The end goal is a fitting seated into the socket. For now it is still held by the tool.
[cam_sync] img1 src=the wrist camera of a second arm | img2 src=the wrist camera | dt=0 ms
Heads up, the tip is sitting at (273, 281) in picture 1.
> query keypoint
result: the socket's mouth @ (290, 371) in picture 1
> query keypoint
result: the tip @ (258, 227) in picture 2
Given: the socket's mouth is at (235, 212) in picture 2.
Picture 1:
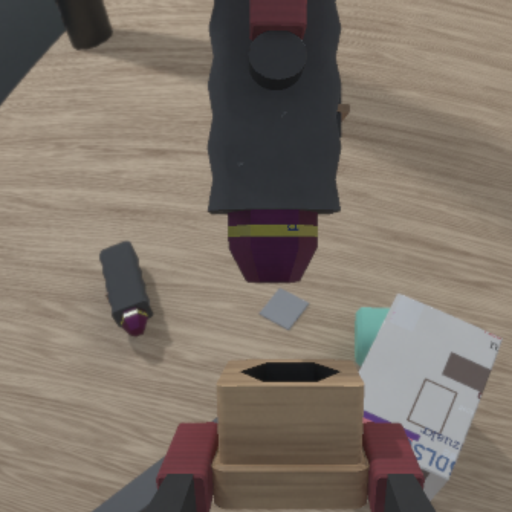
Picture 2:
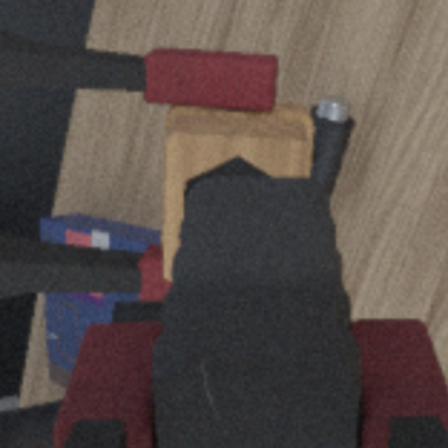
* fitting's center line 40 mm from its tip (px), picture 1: (273, 86)
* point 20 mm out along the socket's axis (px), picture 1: (290, 269)
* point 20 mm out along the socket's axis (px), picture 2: (233, 252)
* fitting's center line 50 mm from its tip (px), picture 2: (257, 373)
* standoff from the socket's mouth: 17 mm
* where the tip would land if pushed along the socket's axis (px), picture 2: (257, 194)
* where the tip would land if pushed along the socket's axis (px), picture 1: (273, 367)
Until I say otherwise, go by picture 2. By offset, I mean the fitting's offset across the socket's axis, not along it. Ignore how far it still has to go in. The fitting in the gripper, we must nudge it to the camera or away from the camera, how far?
Away from the camera, 3 mm.
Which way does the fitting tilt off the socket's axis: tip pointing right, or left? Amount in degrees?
right, 0.6 deg
